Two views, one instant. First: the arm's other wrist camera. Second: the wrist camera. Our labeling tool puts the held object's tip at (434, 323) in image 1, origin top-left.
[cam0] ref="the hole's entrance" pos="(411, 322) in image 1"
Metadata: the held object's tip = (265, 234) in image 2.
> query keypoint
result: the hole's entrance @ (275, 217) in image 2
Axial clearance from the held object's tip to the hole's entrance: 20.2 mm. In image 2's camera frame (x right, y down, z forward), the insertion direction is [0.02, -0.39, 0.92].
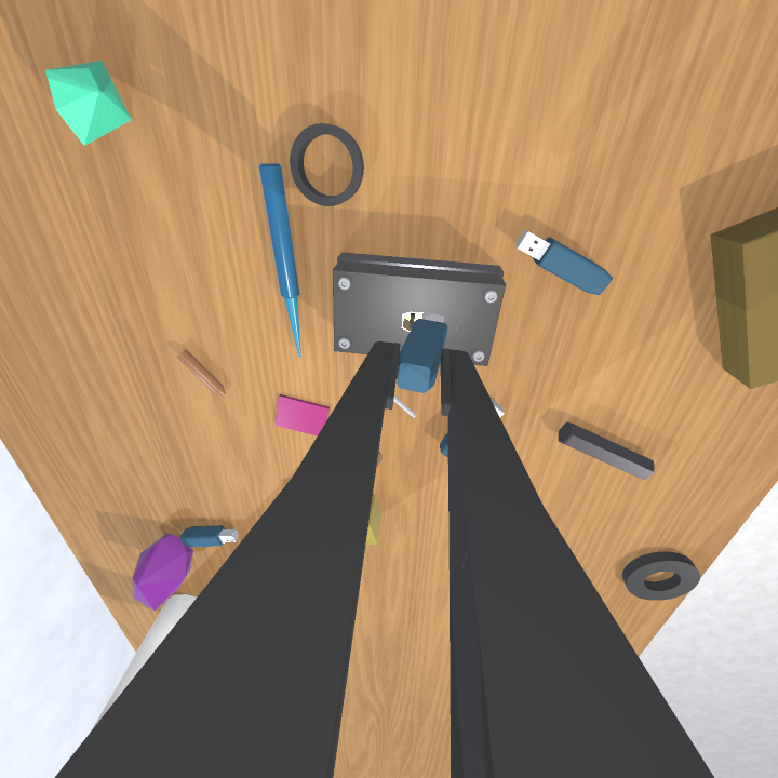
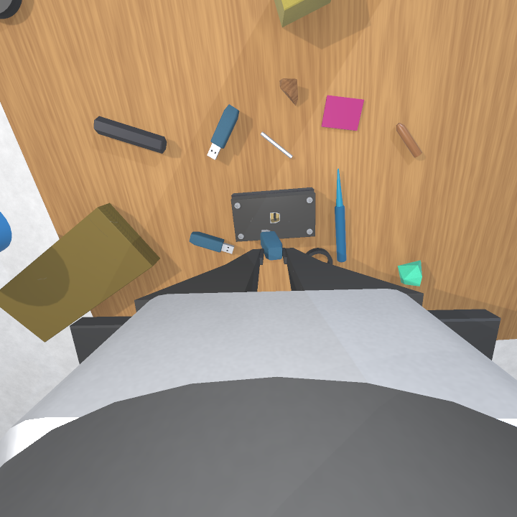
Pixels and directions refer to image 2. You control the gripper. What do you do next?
Tilt the held object's rear end 8° left, pivoting on its tip. Shift the held object 9.1 mm right and 8.4 mm to the near side. Then slide it straight in.
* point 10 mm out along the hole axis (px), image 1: (410, 330)
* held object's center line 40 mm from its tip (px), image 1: (416, 369)
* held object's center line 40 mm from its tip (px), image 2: (273, 250)
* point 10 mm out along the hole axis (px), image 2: (275, 220)
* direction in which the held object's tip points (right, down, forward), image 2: [-0.12, -0.38, 0.92]
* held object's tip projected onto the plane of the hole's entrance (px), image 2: (265, 227)
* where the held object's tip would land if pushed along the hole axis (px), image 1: (433, 306)
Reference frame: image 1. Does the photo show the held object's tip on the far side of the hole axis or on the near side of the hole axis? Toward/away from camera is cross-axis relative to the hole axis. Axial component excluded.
near side
